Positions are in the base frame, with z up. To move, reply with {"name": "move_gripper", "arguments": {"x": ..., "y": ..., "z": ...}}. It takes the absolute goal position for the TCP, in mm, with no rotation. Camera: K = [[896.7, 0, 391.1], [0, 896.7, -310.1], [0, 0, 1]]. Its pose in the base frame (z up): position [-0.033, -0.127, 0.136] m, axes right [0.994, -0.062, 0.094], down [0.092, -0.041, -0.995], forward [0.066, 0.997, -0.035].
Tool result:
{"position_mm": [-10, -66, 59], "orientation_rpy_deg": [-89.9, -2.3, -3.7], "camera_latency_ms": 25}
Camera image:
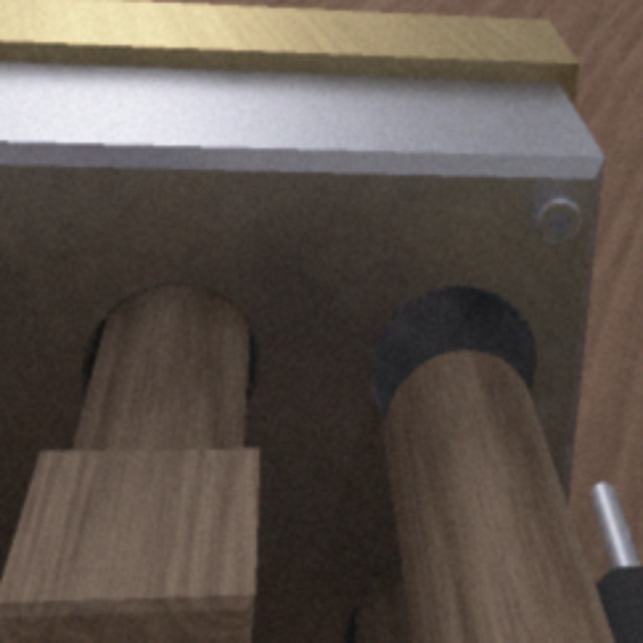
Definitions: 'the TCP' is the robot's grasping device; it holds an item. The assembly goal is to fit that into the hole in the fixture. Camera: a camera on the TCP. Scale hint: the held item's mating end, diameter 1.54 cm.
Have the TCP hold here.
{"name": "move_gripper", "arguments": {"x": -10, "y": -66, "z": 59}}
